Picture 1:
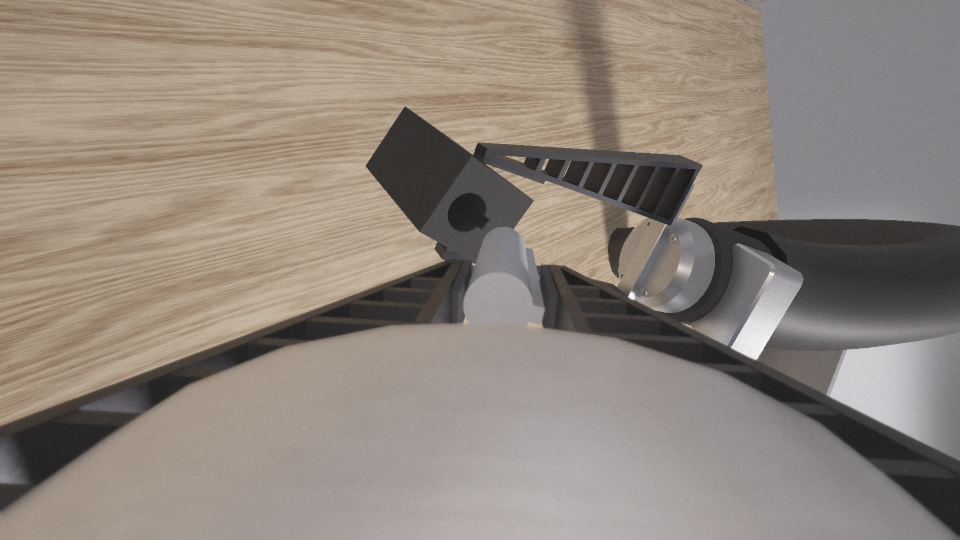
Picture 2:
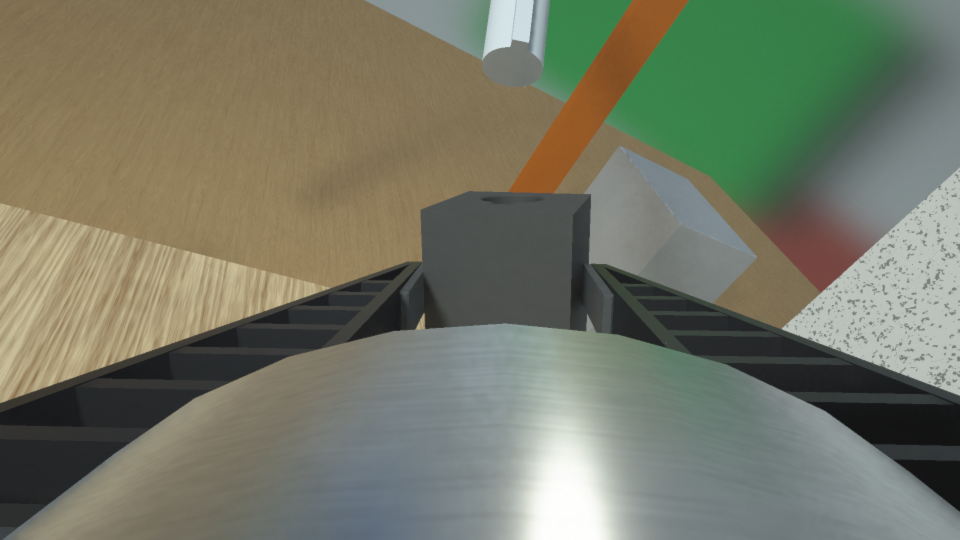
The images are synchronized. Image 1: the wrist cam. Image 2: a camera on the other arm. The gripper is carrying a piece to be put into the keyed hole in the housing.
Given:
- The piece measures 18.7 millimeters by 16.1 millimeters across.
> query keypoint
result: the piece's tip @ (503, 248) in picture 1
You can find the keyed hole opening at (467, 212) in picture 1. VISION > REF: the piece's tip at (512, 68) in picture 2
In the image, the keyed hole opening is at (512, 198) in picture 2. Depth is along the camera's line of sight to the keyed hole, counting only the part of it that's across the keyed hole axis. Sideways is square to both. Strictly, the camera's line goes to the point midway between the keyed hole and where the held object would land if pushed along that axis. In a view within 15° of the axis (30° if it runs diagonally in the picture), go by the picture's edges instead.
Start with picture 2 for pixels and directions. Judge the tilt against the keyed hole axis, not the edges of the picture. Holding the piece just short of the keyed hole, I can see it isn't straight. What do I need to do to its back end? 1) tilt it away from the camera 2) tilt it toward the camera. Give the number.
2

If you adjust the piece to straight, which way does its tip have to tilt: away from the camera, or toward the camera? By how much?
Away from the camera, 33.1 degrees

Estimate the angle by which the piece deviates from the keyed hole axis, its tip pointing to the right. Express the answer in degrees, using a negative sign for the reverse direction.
-5.7

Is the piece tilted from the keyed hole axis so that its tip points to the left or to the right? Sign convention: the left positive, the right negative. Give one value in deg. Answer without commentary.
+5.7

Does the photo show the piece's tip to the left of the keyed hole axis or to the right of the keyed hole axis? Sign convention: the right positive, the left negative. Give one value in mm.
-0.1

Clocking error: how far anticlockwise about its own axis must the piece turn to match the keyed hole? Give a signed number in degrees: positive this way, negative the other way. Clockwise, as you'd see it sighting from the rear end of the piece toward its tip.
-23.2

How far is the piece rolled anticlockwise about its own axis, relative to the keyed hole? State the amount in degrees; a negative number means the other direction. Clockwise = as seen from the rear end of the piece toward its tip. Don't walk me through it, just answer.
+23.2
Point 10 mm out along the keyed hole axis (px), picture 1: (476, 222)
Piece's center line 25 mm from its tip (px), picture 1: (502, 260)
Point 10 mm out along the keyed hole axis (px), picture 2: (512, 161)
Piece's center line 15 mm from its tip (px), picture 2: (517, 22)
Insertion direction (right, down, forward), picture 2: [0.01, 0.97, 0.24]
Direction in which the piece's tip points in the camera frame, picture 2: [-0.11, 0.94, -0.32]
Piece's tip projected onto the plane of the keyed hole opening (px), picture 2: (512, 198)
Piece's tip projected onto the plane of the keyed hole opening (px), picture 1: (466, 212)
